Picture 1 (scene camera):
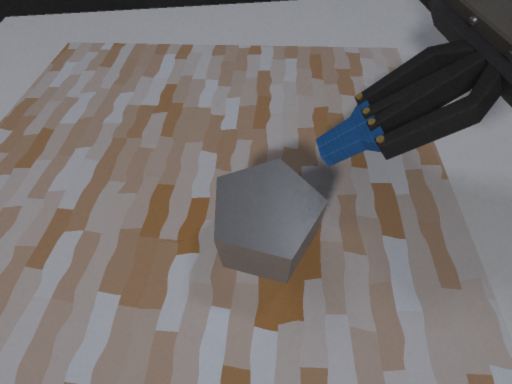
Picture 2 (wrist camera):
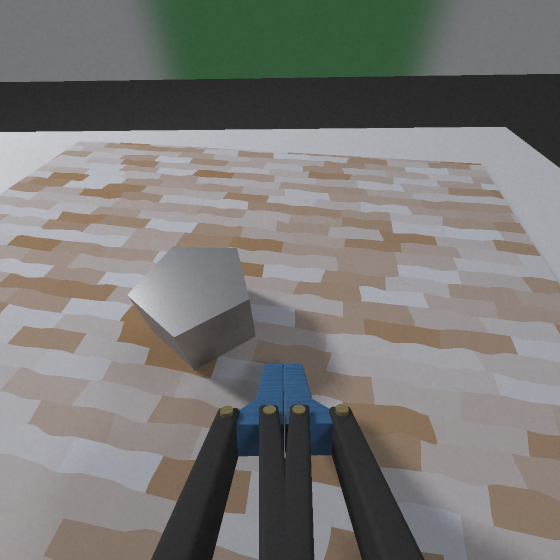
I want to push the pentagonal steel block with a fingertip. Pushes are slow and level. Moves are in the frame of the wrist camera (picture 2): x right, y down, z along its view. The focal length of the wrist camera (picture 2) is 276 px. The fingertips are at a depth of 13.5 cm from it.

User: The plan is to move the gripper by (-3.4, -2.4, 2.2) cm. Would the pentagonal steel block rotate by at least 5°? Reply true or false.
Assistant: false

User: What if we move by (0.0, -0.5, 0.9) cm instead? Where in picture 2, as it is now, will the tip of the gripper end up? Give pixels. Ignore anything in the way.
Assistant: (282, 361)

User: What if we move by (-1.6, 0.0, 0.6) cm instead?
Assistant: (251, 371)

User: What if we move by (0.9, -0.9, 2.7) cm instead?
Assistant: (297, 344)
